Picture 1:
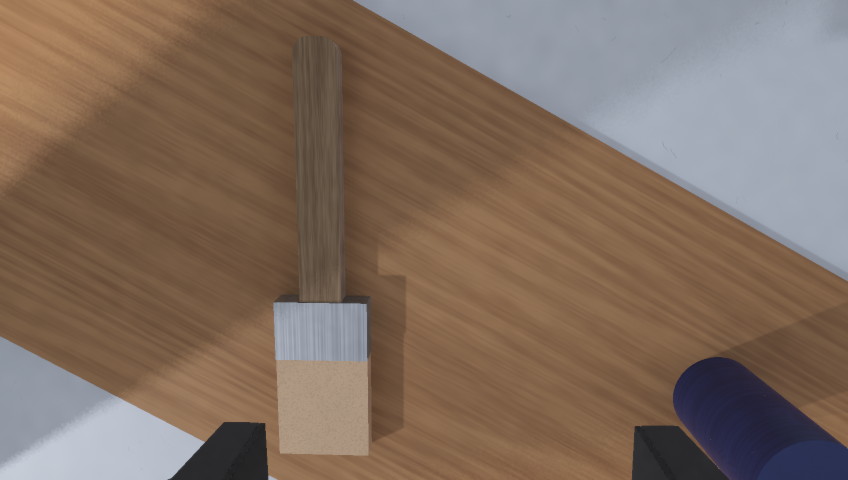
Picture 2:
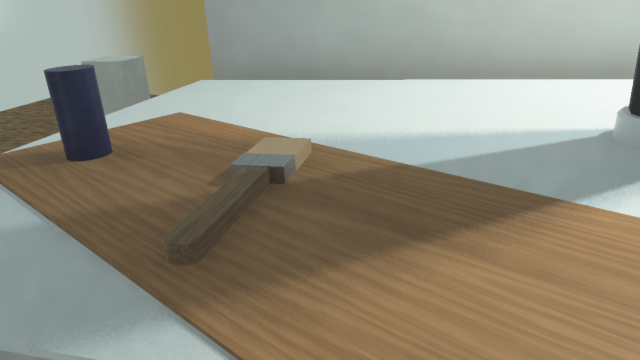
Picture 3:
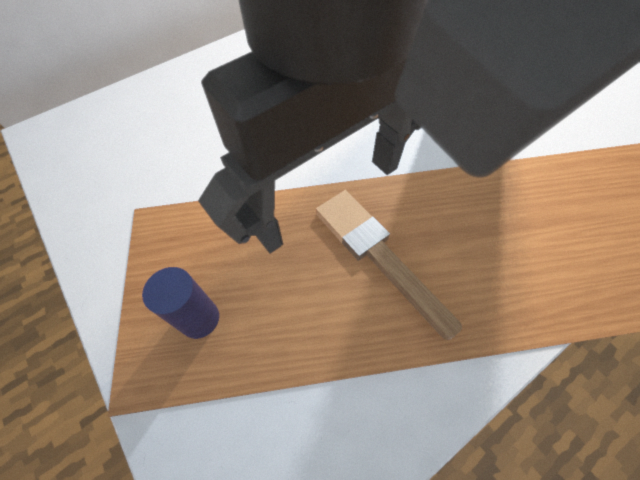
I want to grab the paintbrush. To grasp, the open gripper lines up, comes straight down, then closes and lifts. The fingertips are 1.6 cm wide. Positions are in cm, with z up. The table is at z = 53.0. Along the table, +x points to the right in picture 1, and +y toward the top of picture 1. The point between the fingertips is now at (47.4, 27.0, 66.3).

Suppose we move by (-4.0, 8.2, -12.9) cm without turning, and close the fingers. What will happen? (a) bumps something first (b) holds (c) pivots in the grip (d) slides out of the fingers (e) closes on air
b

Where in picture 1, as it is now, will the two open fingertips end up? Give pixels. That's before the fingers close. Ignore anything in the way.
(253, 114) and (456, 112)

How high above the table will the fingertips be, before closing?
0.4 cm

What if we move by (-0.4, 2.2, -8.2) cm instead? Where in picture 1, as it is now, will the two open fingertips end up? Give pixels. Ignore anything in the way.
(318, 279) and (557, 279)

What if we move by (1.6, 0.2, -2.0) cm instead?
(347, 409) and (671, 411)

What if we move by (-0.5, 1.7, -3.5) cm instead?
(282, 337) and (582, 337)
